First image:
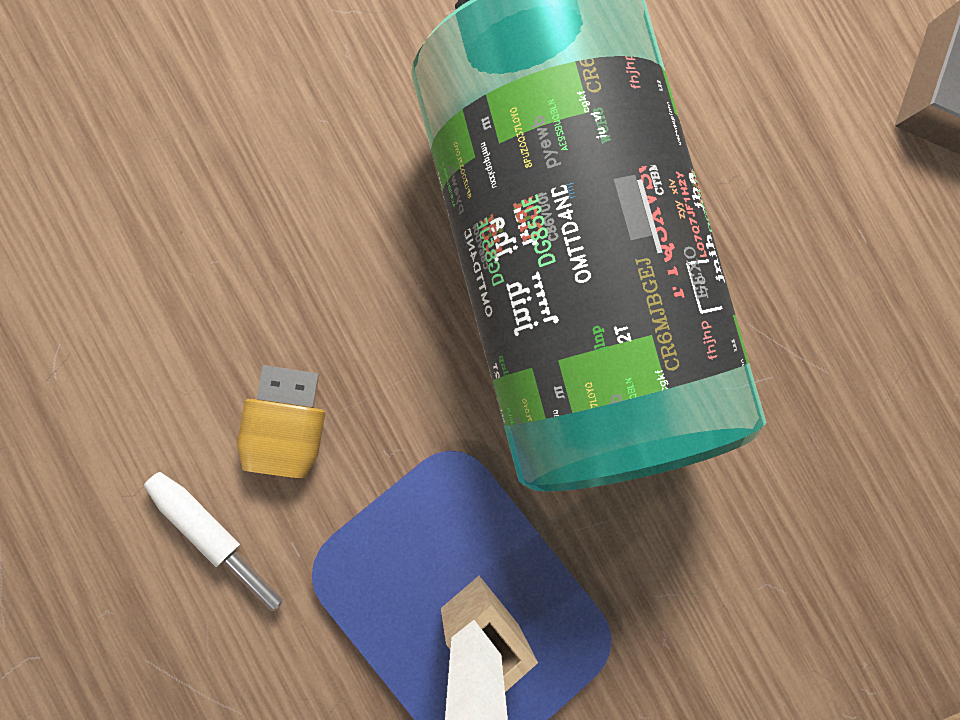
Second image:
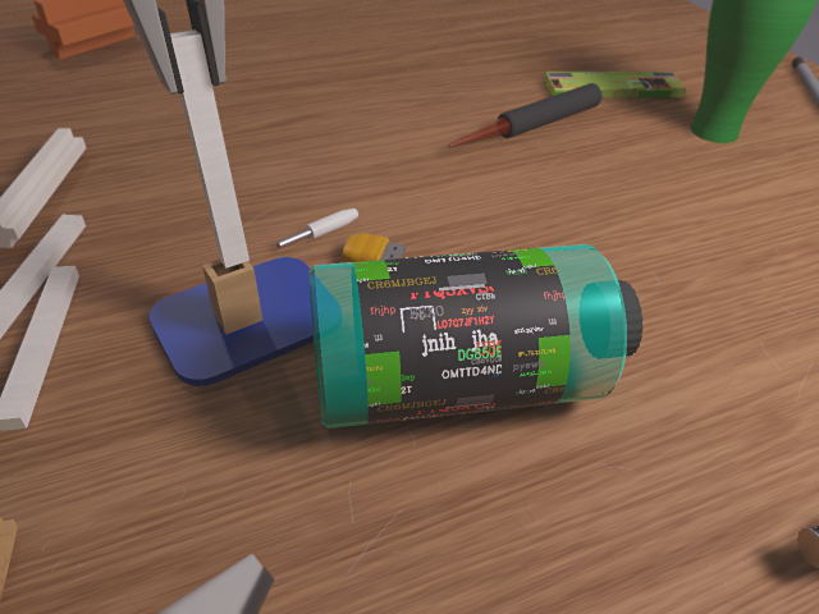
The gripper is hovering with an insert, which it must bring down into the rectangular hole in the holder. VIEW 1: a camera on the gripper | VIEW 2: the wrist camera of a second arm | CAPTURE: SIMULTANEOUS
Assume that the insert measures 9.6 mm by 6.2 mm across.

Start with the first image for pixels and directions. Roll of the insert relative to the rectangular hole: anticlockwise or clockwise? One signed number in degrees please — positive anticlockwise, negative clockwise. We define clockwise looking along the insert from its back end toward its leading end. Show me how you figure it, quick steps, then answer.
Across its leading end, its midline runs from [465, 654] to [487, 637]
Matched to the rectangular hole, that would run from [465, 655] to [487, 637]
So it's rolled about 1° clockwise
Answer: -1
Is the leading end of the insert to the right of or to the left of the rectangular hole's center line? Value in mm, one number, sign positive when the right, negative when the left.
-2.8
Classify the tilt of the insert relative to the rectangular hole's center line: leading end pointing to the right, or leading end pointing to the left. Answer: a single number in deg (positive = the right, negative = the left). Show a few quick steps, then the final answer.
Leading end at [476, 646]
20 mm back along its center line: [476, 689]
If it were straight, that would be at [486, 682]
The difference has a component of 11.4 px to the left
At about 5.41 px/mm, that's 11.4 / 5.41 = 2.1 mm
Its back end leans asin(2.1 / 20) = 6° that way, so its leading end points to the right
Answer: 6
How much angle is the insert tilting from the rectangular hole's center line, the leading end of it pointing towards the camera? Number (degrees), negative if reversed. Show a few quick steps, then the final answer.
Leading end at [476, 646]
20 mm back along its center line: [476, 689]
If it were straight, that would be at [486, 682]
The difference has a component of 4.2 px further from the camera
At about 5.46 px/mm, that's 4.2 / 5.46 = 0.8 mm
Its back end leans asin(0.8 / 20) = 2° that way, so its leading end points nearer to the camera
Answer: 2
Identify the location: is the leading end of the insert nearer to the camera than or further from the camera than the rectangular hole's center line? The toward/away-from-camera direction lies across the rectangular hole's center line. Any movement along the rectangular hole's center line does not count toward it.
Nearer
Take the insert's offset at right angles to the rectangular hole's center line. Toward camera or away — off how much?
2.9 mm toward the camera.
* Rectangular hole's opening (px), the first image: [492, 653]
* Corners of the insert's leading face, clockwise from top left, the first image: [451, 637], [474, 619], [501, 654], [478, 672]
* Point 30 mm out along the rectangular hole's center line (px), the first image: [512, 713]
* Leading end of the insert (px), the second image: [235, 260]
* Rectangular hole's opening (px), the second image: [227, 266]
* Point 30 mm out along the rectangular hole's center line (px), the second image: [214, 202]
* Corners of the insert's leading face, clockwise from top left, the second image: [220, 260], [243, 253], [249, 260], [226, 267]
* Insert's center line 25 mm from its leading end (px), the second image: [222, 203]
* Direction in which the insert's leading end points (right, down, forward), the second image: [0.03, 0.79, 0.61]
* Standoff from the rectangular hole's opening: 0.5 mm
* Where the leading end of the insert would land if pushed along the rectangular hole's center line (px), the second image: [235, 261]
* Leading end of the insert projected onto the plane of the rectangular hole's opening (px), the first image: [476, 645]
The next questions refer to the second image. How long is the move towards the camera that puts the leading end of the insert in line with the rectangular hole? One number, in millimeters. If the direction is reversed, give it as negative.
2.5
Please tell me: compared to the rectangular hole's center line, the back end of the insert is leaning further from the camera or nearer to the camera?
Further
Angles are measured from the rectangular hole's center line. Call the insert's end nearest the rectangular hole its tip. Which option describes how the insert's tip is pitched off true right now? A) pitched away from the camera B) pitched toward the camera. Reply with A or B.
B
